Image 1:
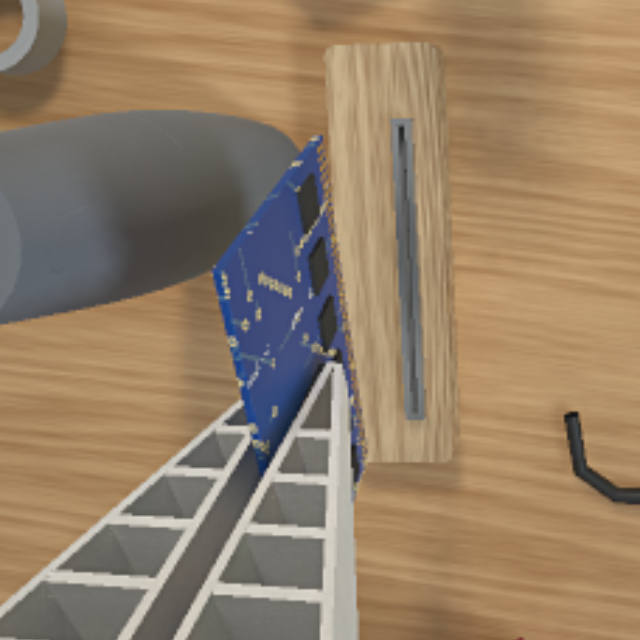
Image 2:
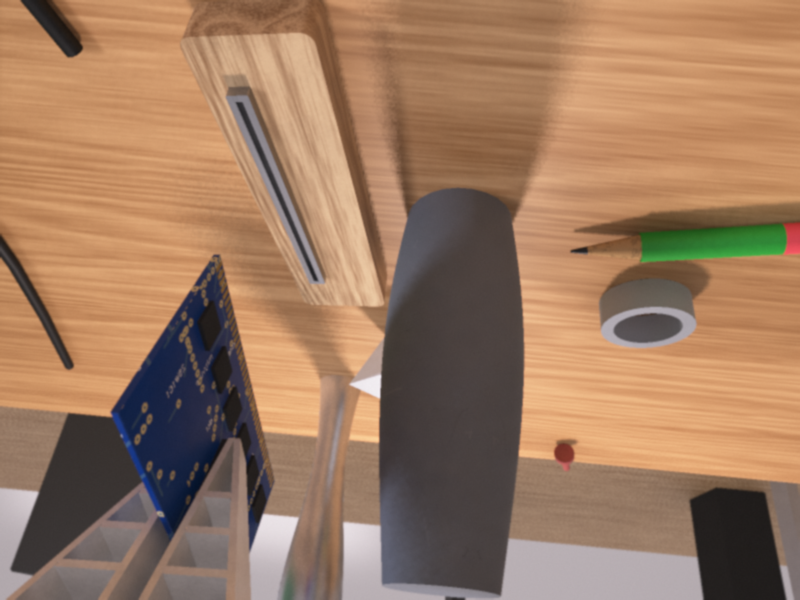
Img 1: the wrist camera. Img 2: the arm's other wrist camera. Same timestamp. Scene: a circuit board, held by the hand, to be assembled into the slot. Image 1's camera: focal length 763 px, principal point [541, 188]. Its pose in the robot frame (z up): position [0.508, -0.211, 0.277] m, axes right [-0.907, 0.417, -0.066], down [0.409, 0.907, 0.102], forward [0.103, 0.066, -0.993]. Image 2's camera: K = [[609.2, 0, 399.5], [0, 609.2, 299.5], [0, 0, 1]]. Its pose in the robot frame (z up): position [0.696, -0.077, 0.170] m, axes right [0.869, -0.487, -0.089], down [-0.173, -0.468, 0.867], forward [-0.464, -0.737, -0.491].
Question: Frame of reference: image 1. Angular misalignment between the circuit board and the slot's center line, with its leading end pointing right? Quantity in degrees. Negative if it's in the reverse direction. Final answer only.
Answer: -1
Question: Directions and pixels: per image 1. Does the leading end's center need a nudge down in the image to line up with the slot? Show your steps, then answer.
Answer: Leading end at [344, 314], slot at [408, 272]
Gap along the axis ≈ 59.3 mm
Pushed straight in, it lands at [407, 262]
Its miss has a component of 10.2 px up in the image
Scale that way ≈ 3.26 px/mm
Offset = 10.2 / 3.26 = 3.1 mm
So: yes
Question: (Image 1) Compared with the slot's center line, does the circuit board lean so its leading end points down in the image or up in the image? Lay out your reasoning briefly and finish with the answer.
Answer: Leading end at [344, 314]
10 mm back along its center line: [332, 342]
If it were straight, that would be at [329, 326]
The difference has a component of 17.0 px down in the image
At about 4.58 px/mm, that's 17.0 / 4.58 = 3.7 mm
Its tail end leans asin(3.7 / 10) = 22° that way, so its leading end points up in the image
So: up
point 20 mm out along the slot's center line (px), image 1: [390, 287]
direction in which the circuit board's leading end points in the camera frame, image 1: [0.04, -0.46, 0.88]
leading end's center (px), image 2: [249, 385]
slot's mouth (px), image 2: [285, 209]
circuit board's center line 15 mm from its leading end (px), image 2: [230, 427]
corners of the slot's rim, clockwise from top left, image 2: [237, 107], [244, 107], [317, 278], [312, 278]
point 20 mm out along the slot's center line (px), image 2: [273, 261]
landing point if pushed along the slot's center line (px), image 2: [287, 215]
